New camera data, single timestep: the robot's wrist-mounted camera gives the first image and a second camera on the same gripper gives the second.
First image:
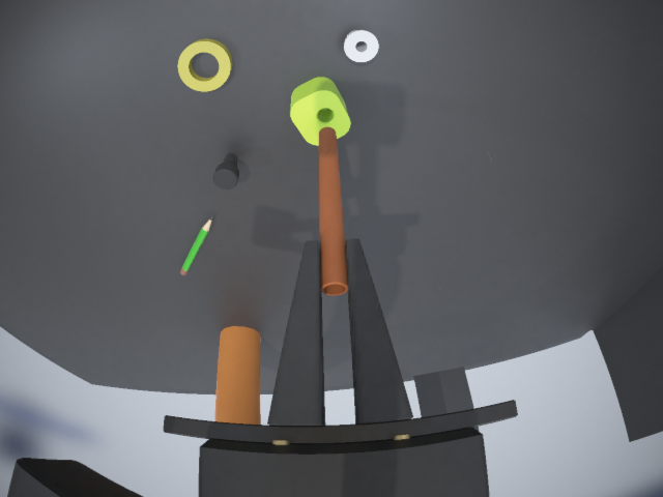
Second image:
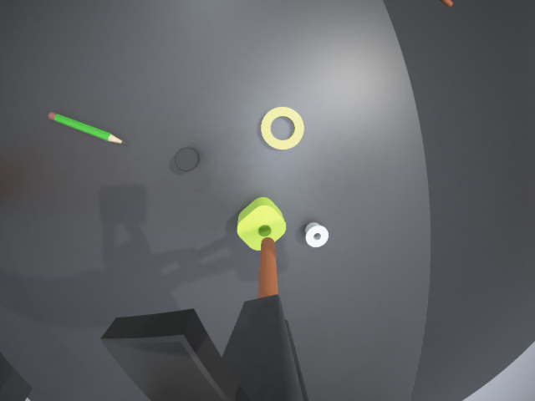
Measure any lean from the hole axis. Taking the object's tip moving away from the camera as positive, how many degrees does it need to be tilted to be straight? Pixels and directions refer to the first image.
3.2°
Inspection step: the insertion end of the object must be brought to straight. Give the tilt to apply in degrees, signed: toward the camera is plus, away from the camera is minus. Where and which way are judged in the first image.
-3.2°
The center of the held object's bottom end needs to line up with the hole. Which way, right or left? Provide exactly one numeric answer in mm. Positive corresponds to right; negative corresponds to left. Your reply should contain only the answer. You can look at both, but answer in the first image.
0.7
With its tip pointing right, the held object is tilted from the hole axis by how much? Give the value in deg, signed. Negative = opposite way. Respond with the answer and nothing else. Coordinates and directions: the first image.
3.2
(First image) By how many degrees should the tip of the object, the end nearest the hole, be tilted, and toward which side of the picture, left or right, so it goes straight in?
3.2° to the left
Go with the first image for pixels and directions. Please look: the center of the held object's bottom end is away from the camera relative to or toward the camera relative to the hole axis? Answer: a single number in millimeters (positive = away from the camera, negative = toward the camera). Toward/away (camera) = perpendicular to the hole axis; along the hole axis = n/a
-1.0
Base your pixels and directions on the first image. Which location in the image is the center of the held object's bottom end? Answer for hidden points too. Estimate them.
x=327, y=134
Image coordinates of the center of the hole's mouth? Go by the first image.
x=325, y=116
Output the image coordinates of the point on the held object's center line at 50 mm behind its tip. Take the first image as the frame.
x=330, y=192
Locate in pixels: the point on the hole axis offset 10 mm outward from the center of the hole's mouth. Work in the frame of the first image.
x=326, y=123
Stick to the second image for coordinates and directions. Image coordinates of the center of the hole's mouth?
x=264, y=231
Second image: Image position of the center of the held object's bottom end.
x=267, y=243
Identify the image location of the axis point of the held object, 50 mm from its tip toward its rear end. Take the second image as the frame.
x=267, y=277
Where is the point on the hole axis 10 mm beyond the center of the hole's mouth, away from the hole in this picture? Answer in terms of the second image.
x=265, y=236
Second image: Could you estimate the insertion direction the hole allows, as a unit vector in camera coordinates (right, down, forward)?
[-0.07, -0.27, 0.96]
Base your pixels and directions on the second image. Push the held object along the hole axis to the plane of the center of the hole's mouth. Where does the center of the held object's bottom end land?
x=265, y=230
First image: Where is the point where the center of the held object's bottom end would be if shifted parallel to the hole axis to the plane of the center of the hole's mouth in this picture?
x=324, y=115
